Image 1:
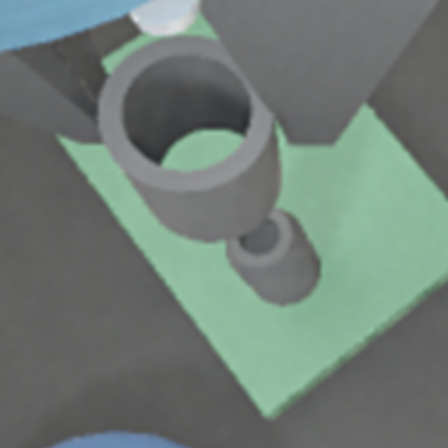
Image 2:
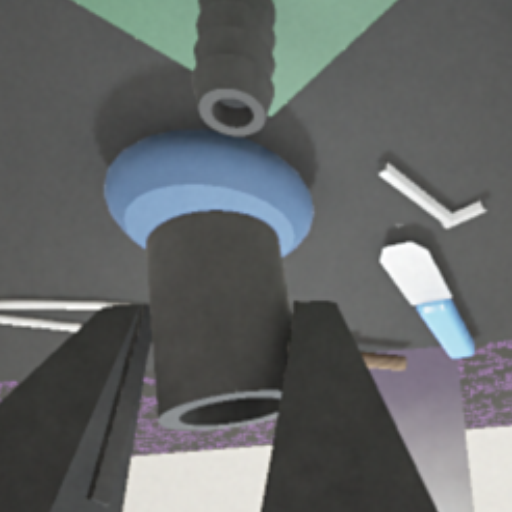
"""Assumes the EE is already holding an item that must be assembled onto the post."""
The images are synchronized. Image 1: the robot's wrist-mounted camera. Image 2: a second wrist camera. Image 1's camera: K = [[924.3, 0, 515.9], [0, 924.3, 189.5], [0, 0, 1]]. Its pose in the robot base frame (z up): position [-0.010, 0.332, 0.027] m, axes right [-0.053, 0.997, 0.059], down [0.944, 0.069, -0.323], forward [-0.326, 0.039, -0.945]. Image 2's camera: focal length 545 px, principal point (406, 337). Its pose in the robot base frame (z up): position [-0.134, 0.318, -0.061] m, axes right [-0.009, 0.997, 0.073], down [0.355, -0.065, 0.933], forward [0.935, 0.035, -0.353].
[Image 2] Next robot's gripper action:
Swing the item's tail end 8° to the left, pivoting on its leading end. Move the item 2 mm to the right and 1 mm away from the viewer. Then slide it straight on.
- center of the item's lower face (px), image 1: (213, 177)
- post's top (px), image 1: (259, 235)
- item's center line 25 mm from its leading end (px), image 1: (191, 121)
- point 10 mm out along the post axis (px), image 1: (247, 219)
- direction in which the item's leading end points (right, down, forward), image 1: [-0.20, 0.27, 0.94]
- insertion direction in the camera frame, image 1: [-0.06, 0.32, 0.94]
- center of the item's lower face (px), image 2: (215, 244)
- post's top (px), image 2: (232, 113)
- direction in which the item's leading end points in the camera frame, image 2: [-0.21, -0.93, 0.31]
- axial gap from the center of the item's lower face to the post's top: 28 mm
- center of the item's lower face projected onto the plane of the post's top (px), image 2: (223, 109)
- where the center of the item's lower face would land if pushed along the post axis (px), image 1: (252, 229)
